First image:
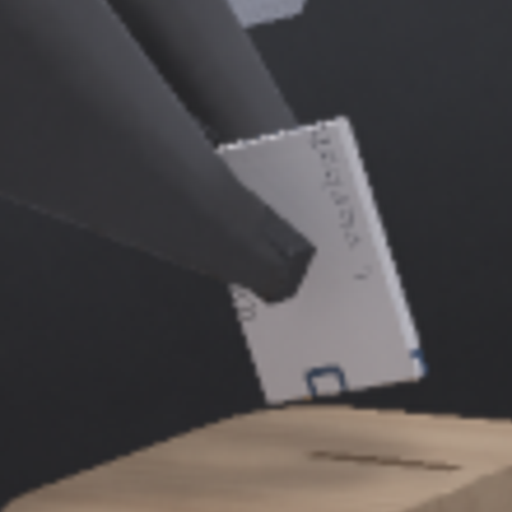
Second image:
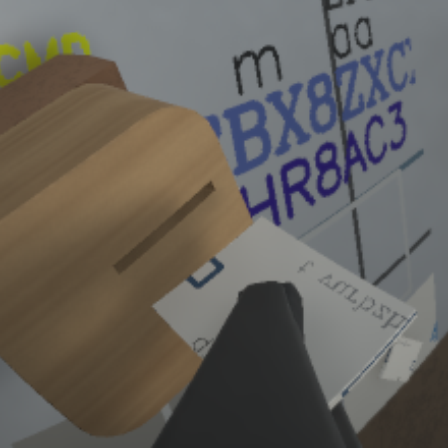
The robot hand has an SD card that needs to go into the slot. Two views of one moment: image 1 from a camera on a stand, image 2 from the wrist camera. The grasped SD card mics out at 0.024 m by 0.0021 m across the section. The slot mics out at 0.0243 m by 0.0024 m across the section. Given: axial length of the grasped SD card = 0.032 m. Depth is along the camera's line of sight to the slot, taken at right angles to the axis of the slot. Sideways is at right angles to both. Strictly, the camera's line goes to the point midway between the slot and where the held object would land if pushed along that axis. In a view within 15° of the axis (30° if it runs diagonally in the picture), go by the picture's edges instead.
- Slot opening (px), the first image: [381, 461]
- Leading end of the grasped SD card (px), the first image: [346, 389]
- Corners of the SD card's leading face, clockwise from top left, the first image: [268, 404], [278, 398], [427, 373], [417, 378]
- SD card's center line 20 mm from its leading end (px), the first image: [296, 232]
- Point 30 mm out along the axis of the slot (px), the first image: [351, 221]
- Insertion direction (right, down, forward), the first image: [0.12, 0.97, 0.23]
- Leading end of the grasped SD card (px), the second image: [210, 263]
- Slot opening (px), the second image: [167, 226]
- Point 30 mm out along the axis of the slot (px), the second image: [306, 291]
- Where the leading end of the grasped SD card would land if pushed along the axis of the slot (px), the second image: [171, 243]
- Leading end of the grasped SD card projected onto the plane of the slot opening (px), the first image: [356, 468]

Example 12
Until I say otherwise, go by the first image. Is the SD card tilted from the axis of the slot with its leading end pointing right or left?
Right

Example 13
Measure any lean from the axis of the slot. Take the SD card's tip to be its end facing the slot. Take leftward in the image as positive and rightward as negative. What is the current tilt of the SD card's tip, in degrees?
-10°

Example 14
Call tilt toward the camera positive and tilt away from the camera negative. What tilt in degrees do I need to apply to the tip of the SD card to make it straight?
-3°

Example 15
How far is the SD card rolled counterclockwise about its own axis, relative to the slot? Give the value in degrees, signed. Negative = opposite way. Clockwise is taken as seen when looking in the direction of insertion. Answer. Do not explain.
4

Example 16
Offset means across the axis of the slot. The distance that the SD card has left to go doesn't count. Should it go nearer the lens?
No

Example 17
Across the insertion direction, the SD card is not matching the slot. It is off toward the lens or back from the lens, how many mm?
Toward the lens, 2.1 mm.

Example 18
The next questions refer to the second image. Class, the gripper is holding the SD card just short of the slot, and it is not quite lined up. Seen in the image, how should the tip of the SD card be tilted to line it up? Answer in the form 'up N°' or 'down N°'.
down 11°

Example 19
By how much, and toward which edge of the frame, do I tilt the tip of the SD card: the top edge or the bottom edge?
11° toward the bottom edge
